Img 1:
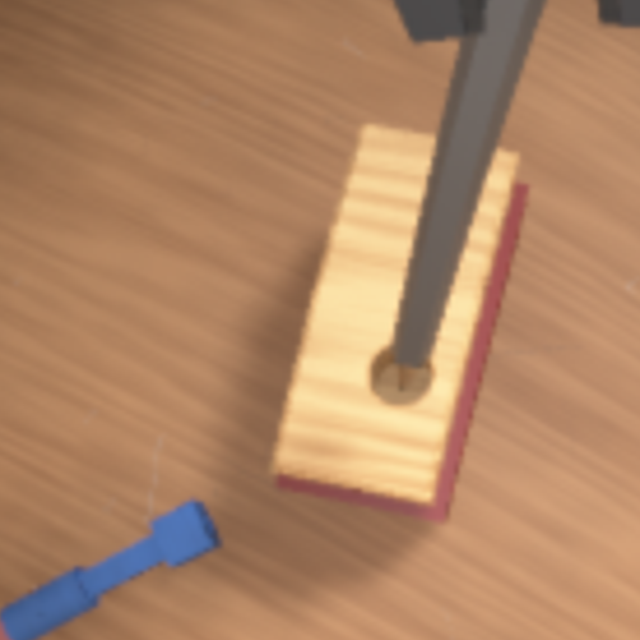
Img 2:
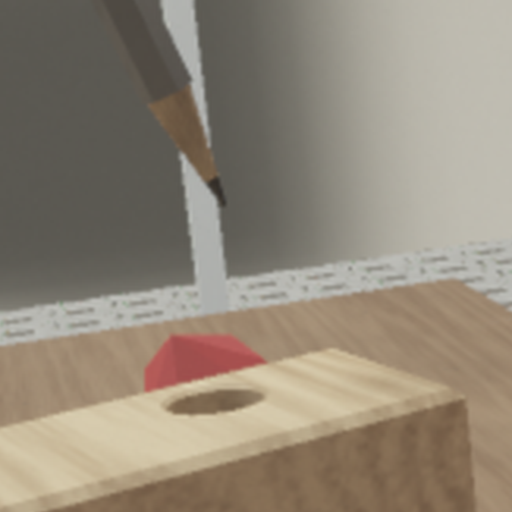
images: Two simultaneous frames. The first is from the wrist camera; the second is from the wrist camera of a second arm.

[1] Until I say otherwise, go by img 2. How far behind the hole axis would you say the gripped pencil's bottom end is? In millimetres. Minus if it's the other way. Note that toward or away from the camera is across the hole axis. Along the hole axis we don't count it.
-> 6.0
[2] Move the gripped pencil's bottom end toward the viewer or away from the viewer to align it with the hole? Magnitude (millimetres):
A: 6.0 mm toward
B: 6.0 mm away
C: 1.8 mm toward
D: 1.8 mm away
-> A
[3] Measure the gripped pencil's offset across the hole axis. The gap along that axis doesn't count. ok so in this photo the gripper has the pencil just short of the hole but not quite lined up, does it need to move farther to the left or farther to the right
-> farther to the left
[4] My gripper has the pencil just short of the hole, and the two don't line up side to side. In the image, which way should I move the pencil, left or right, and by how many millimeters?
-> Left, 4.9 mm
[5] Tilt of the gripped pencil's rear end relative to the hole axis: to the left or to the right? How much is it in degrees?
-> 19 degrees left
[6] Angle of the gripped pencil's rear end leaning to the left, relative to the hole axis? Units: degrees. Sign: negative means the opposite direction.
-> 19
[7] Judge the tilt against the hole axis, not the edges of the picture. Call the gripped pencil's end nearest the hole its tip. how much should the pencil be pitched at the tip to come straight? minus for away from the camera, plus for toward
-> +4°
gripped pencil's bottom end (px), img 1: (401, 390)
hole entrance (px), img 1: (400, 374)
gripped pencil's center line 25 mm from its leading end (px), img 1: (414, 337)
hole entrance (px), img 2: (215, 398)
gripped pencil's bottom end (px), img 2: (224, 205)
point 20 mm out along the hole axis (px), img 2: (199, 271)
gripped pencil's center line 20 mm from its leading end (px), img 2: (165, 88)
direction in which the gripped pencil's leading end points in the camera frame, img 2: [0.41, 0.87, 0.29]
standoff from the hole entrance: 28.6 mm
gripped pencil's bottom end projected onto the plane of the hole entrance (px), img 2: (245, 384)
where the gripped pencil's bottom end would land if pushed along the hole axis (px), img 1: (407, 404)
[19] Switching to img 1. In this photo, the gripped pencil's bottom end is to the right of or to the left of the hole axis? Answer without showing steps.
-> right
